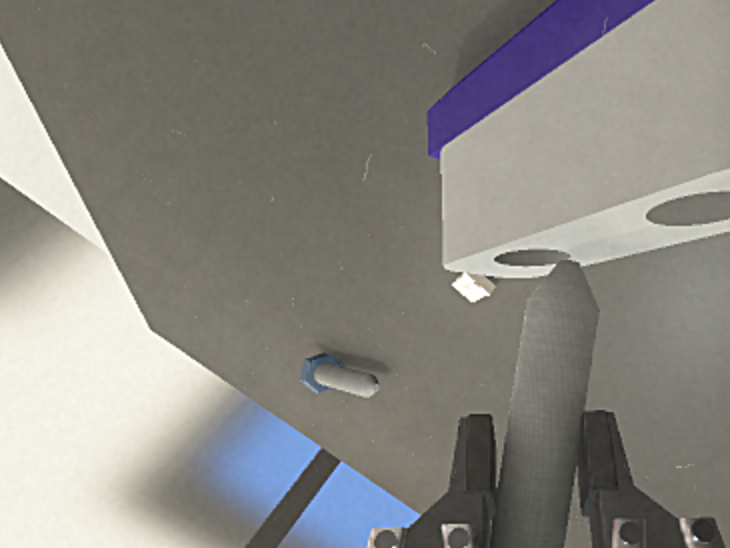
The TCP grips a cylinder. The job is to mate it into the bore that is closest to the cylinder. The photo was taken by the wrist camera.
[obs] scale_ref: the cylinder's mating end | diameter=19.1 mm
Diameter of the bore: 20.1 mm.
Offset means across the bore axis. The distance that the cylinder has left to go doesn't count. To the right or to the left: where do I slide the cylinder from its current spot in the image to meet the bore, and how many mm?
To the left, 9.8 mm
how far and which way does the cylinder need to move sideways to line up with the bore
9.8 mm left
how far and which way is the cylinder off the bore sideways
9.8 mm right
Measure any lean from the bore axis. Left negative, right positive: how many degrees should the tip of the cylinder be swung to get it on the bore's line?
-11°
